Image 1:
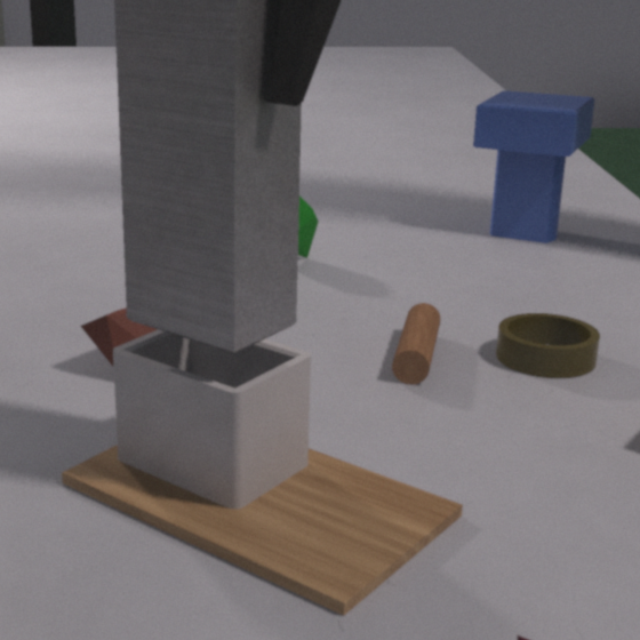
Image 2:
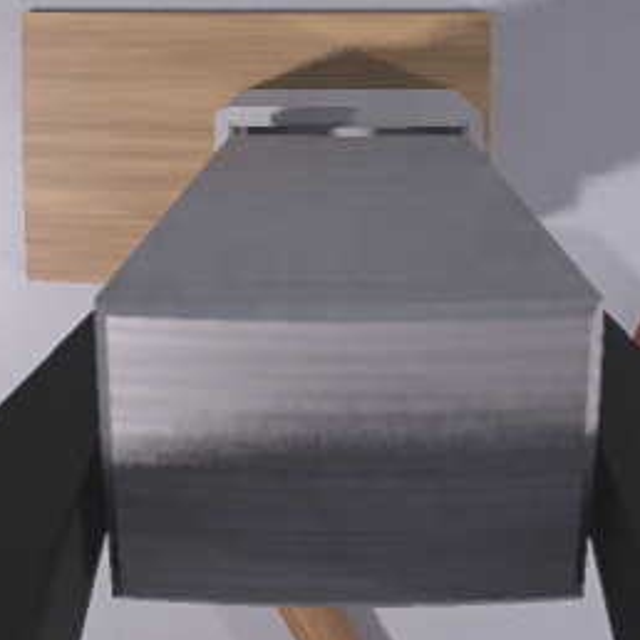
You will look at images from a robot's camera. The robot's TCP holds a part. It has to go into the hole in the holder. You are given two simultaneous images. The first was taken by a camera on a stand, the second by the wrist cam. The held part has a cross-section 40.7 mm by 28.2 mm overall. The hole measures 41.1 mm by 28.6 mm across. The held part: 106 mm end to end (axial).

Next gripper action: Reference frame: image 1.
It's lined up and straight, so push it straight in.

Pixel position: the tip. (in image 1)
(210, 324)

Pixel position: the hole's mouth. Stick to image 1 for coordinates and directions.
(211, 352)

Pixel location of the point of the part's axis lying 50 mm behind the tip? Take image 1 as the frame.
(209, 153)

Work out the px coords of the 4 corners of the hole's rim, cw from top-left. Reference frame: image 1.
(127, 349), (191, 322), (296, 354), (234, 386)

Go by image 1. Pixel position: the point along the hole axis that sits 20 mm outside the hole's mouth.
(210, 287)

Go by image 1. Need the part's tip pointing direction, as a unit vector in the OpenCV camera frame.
[0.00, 0.93, 0.37]

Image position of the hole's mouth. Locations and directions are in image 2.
(348, 205)

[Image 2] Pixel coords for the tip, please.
(348, 215)

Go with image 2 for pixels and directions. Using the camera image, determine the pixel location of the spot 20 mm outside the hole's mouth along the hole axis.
(348, 228)

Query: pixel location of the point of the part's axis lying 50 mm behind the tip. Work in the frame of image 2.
(348, 291)

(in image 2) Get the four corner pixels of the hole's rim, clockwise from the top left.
(234, 127), (462, 127), (460, 280), (236, 280)

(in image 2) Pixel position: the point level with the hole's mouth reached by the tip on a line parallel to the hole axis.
(348, 205)

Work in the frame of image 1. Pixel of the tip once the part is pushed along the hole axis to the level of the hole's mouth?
(211, 352)

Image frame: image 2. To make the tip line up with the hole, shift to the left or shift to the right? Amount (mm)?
0.0 mm
